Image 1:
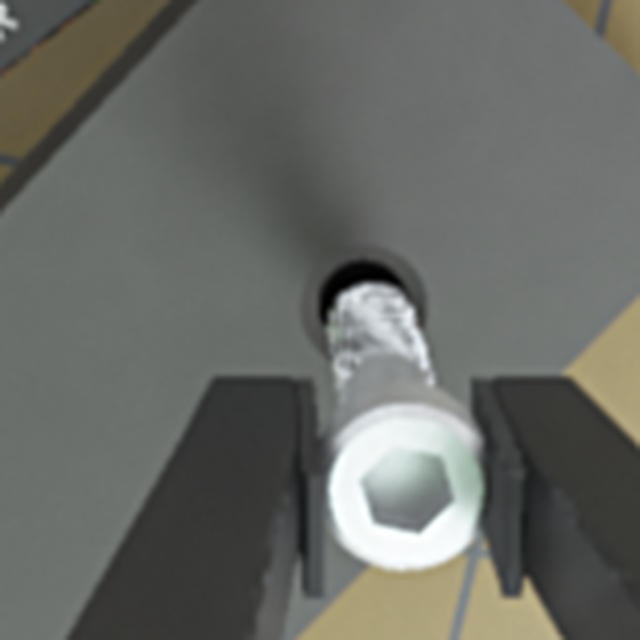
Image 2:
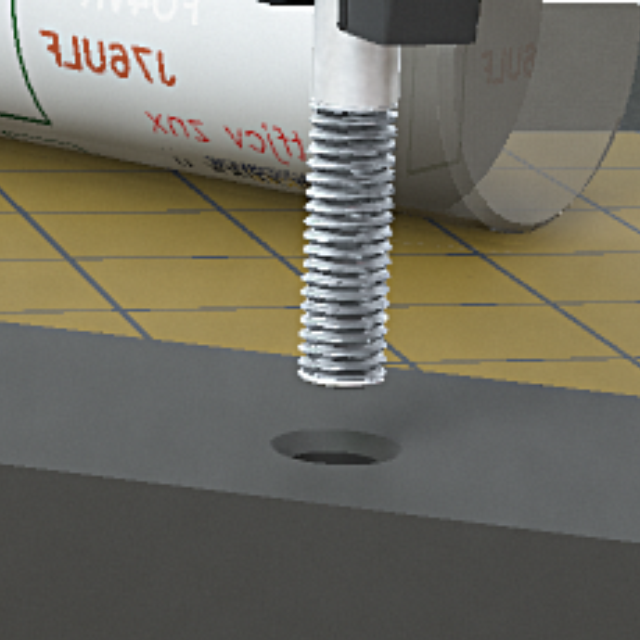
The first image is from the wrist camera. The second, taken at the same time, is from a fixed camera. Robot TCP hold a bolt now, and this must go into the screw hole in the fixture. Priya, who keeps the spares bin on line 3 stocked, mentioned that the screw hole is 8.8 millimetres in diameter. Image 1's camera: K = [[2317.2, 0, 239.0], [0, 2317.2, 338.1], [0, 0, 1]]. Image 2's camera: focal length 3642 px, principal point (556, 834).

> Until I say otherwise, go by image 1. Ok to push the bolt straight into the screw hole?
Yes. It's lined up and straight, so guide it straight in.
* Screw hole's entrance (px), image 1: (363, 307)
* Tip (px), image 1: (371, 324)
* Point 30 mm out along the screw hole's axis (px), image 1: (382, 393)
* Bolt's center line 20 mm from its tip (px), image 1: (383, 382)
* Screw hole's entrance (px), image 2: (336, 446)
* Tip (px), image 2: (341, 378)
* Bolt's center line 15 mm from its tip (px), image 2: (349, 213)
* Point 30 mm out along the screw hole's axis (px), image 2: (352, 117)
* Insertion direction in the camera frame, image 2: [-0.07, 0.93, 0.36]
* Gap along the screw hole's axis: 6.5 mm
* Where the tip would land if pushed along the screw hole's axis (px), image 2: (338, 447)
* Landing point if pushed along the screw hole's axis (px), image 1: (367, 307)
